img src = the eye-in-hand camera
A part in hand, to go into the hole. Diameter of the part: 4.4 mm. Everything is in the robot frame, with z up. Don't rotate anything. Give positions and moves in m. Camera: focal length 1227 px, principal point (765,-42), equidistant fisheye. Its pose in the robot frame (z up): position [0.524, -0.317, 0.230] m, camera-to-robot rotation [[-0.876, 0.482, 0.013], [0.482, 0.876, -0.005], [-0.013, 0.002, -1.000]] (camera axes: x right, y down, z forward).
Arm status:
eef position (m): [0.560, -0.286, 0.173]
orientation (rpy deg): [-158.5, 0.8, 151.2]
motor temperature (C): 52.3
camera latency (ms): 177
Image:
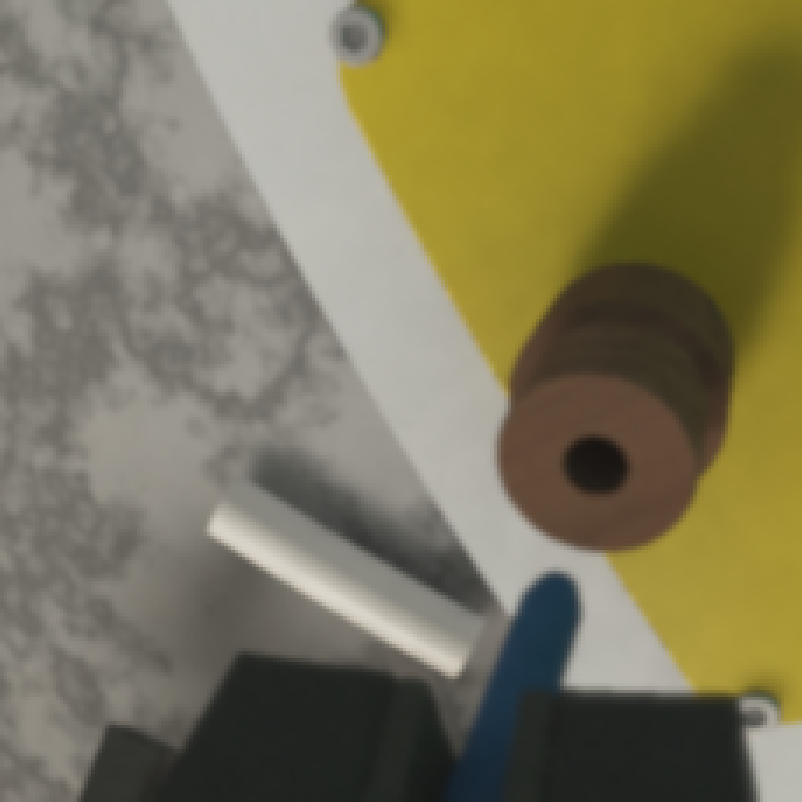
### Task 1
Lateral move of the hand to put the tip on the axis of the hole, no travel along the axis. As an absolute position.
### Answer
[0.561, -0.286, 0.173]
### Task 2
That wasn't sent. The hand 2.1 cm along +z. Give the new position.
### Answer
[0.560, -0.286, 0.194]
